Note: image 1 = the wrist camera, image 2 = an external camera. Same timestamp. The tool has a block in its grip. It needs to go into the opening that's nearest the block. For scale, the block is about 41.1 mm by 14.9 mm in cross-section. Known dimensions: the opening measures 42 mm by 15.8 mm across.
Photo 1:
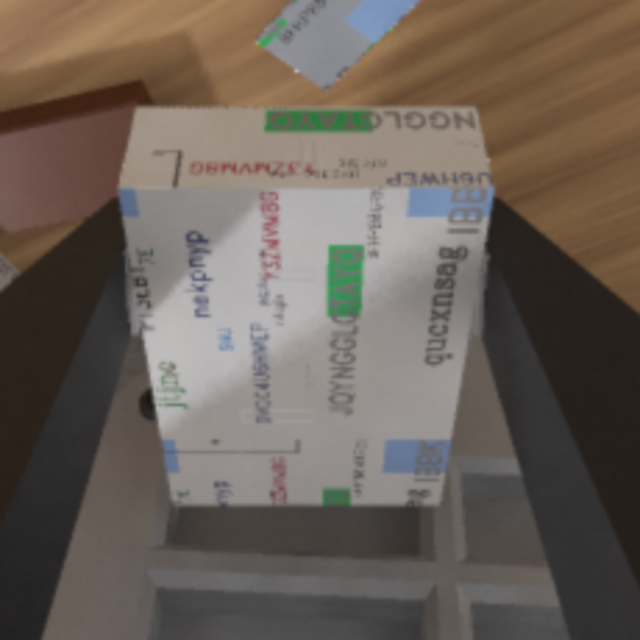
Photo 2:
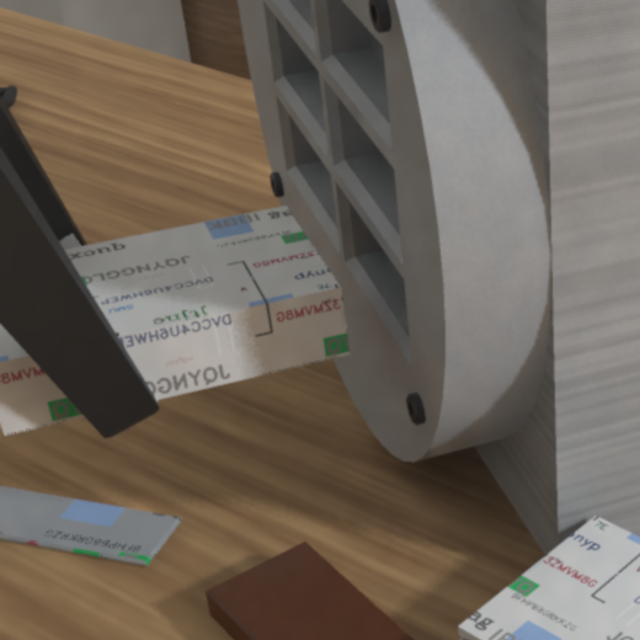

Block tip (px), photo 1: [306, 463]
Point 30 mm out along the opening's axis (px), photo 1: [293, 390]
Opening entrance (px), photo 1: [294, 500]
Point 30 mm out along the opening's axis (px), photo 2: [227, 301]
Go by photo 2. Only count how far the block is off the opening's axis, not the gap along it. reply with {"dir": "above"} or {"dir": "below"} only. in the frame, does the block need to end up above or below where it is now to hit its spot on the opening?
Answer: {"dir": "below"}
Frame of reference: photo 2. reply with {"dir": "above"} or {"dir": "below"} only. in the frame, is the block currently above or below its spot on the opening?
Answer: {"dir": "above"}
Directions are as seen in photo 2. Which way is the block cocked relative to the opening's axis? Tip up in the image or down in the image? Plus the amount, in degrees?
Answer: 0 degrees
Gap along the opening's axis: 11.1 mm
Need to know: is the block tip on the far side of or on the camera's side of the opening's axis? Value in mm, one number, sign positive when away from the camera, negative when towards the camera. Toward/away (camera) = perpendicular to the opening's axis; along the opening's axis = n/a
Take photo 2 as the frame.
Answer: 1.6
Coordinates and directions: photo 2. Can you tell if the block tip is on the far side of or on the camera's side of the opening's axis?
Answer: Far side
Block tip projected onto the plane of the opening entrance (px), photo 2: [369, 265]
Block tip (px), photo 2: [317, 277]
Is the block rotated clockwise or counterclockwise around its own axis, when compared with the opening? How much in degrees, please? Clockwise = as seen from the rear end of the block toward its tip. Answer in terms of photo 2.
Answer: 3 degrees counterclockwise
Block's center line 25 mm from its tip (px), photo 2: [194, 303]
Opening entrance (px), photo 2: [372, 270]
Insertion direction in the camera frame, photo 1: [0.00, 0.75, 0.66]
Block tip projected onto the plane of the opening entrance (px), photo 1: [306, 500]
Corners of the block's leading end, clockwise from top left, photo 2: [286, 205], [341, 287], [350, 354], [295, 268]
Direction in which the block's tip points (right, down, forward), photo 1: [0.00, 0.75, 0.66]
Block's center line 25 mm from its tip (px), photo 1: [306, 364]
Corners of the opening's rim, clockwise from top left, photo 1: [177, 454], [418, 464], [422, 550], [162, 538]
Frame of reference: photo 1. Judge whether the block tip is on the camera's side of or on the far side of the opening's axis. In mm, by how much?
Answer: 0.1 mm to the camera's side
